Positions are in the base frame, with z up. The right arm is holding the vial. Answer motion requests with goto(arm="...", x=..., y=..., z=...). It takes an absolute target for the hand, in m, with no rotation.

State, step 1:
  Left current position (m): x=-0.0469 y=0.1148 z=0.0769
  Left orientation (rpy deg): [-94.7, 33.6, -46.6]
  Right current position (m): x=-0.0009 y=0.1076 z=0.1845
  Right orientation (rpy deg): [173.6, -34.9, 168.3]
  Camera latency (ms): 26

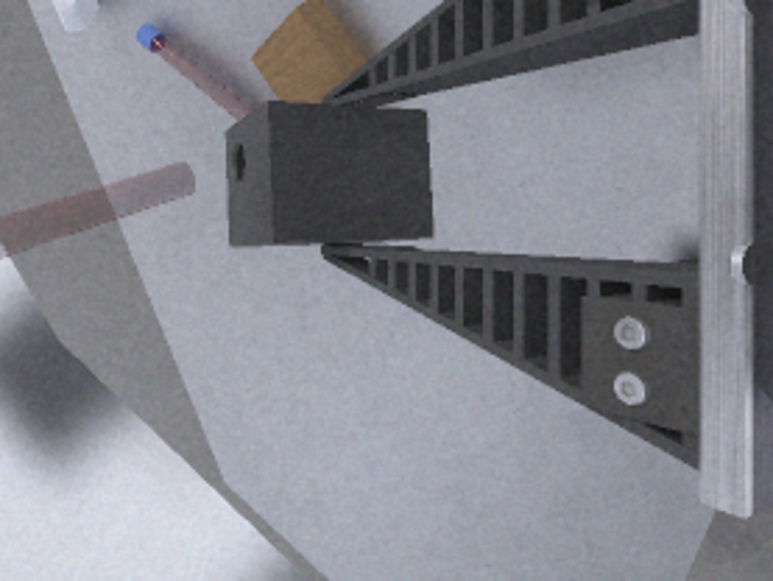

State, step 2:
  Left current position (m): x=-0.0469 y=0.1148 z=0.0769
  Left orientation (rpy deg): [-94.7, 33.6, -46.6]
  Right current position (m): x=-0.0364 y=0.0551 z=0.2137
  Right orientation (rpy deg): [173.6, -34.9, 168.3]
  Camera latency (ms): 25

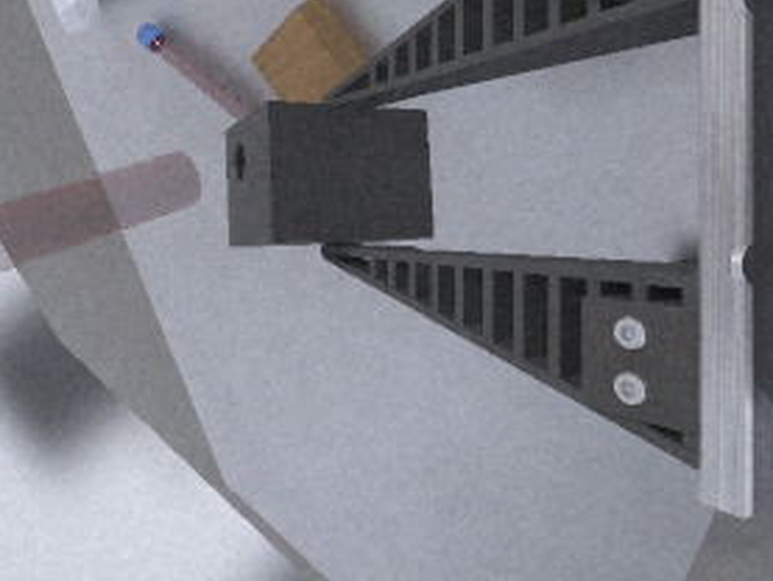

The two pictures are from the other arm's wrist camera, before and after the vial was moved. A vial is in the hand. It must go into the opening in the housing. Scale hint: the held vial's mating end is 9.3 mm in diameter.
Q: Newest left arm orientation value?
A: [-94.7, 33.6, -46.6]
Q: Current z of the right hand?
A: 0.2137 m
